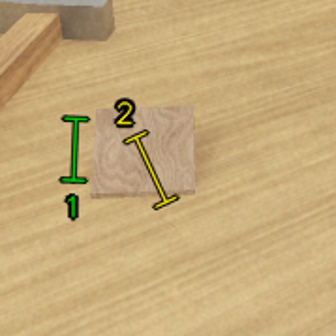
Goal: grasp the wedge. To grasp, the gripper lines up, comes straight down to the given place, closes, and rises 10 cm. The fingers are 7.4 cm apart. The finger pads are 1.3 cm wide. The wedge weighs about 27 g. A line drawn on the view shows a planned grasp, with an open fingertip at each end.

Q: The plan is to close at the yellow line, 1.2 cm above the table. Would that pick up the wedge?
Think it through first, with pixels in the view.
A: Open fingertips: (135, 137) and (165, 202)
Way in: a finger hits the wedge at (142, 109).
Answer: No
